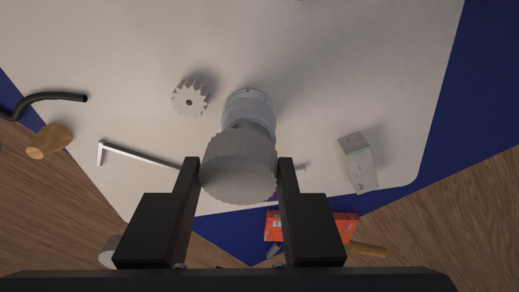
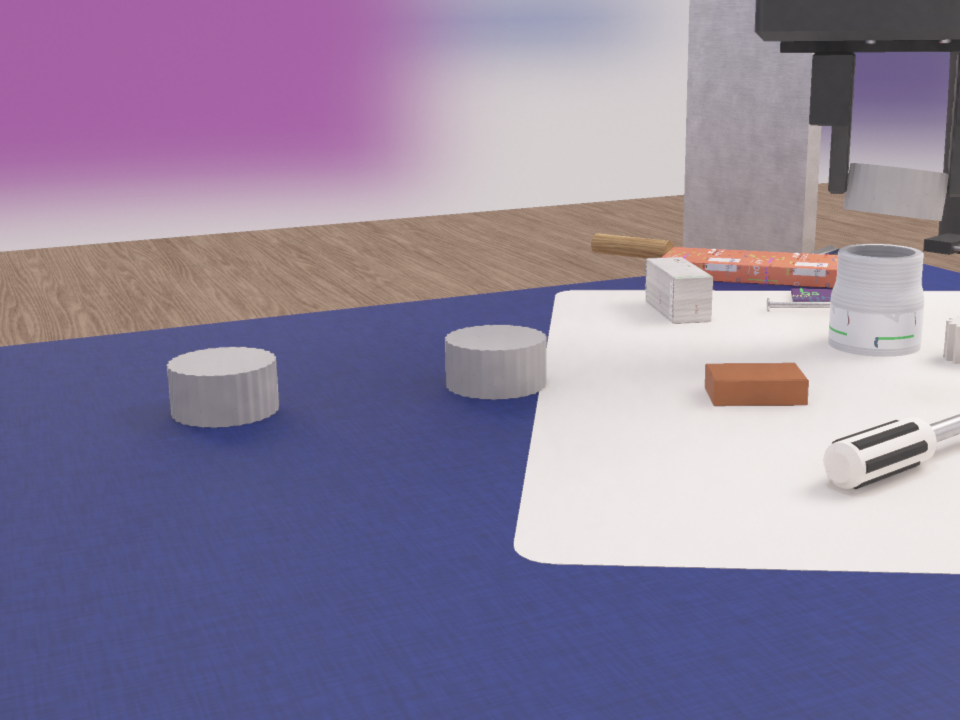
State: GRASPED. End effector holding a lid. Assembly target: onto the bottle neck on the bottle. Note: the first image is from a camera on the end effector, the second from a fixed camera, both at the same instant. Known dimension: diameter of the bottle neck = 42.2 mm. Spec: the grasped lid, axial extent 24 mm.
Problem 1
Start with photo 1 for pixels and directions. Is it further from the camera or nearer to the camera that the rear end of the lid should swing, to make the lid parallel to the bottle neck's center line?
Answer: nearer
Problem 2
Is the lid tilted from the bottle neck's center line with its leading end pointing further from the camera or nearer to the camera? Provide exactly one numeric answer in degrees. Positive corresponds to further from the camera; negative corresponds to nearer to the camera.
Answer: -9
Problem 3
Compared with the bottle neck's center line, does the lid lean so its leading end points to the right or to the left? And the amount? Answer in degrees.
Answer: 5° right
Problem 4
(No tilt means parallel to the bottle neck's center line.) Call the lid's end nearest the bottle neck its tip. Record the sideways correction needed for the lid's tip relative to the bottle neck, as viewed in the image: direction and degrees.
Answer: Left, 5°
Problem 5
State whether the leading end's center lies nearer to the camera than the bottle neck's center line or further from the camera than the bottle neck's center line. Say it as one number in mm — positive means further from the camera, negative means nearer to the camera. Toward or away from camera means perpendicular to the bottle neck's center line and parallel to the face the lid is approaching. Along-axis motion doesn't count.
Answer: -1
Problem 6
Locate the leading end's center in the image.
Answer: [242, 155]
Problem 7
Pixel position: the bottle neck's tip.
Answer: [248, 141]
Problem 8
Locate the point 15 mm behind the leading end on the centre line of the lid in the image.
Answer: [239, 172]
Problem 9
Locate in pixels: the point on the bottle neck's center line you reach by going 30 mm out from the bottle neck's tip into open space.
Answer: [247, 166]
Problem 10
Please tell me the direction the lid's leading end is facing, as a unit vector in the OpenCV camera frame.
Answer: [0.08, -0.68, 0.73]
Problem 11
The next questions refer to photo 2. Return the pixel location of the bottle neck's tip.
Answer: [880, 251]
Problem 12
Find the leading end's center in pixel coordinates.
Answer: [891, 214]
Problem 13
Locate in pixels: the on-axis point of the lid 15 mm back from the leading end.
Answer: [896, 185]
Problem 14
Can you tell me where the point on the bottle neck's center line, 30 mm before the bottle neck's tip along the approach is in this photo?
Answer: [884, 193]
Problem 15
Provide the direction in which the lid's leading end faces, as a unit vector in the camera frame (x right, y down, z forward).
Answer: [-0.12, 0.98, 0.16]
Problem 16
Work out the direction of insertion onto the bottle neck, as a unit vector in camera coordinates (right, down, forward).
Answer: [0.02, 0.96, 0.27]
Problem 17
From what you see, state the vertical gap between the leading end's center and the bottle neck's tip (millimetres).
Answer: 19
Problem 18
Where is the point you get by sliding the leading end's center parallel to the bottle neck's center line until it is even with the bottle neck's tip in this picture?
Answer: [888, 251]
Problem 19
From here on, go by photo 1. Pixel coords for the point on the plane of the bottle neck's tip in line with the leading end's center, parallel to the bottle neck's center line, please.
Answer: [242, 140]
